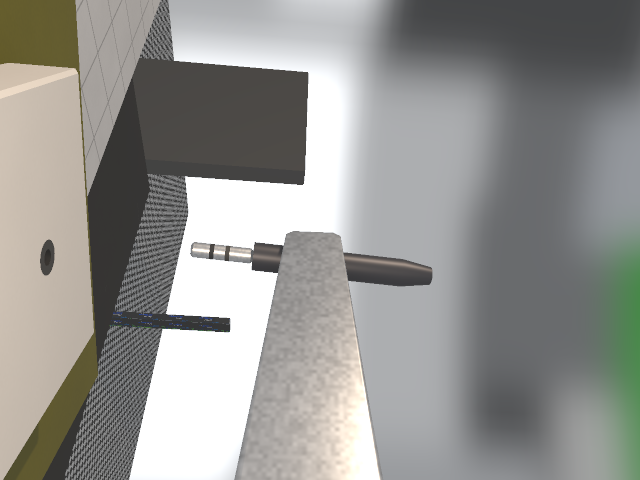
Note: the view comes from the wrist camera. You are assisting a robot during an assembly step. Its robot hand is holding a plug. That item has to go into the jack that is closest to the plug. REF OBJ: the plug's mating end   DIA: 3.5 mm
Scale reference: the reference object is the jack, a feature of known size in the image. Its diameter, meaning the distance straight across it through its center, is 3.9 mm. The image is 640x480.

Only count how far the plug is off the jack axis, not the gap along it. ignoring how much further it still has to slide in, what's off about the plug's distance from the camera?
it's too close
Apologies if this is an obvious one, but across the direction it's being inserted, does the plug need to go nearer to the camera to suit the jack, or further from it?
further
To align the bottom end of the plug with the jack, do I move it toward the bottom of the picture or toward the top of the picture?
Down
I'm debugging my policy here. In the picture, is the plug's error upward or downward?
Upward
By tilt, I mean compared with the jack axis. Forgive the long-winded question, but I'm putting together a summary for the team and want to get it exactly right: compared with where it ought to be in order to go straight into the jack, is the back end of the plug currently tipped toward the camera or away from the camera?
Away
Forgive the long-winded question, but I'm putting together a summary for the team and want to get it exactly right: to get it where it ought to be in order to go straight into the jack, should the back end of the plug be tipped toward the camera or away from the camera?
Toward
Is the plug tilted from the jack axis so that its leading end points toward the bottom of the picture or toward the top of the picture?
Up
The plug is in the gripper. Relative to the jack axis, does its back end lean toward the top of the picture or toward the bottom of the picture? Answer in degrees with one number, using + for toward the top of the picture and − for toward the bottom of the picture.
-3
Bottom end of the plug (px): [191, 249]
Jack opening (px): [47, 257]
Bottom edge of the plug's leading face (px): [190, 254]
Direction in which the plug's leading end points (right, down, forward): [-0.99, -0.11, -0.12]
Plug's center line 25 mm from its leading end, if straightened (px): [301, 256]
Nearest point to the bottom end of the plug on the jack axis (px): [193, 266]
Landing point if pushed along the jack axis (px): [40, 239]
